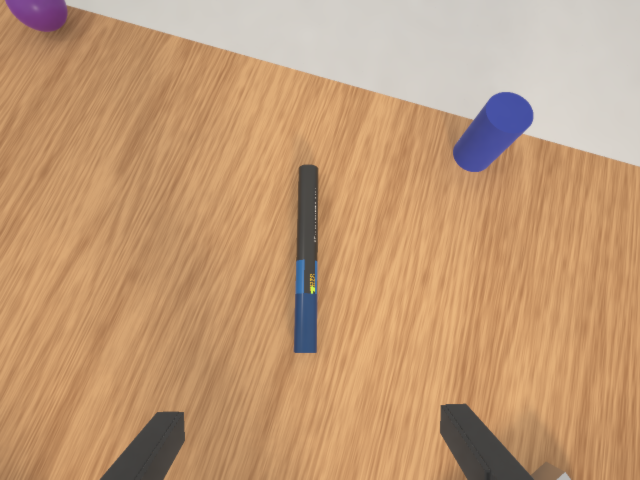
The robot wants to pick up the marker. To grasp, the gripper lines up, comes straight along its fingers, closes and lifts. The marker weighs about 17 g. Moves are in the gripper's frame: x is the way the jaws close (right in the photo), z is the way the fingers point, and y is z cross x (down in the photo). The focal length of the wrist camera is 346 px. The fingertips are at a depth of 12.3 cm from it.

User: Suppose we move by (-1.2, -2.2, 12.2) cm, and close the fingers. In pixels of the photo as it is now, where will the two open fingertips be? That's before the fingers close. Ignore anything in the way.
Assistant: (230, 288) and (359, 286)

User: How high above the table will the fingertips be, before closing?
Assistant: 1.7 cm

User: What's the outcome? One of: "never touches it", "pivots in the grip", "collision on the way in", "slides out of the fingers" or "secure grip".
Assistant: slides out of the fingers

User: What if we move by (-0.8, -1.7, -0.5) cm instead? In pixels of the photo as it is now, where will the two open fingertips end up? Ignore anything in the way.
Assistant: (152, 388) and (422, 381)

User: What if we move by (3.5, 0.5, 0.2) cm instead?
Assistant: (286, 433) and (532, 426)

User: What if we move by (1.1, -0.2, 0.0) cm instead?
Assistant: (215, 419) and (469, 412)

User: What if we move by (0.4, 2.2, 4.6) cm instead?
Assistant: (228, 410) and (412, 406)
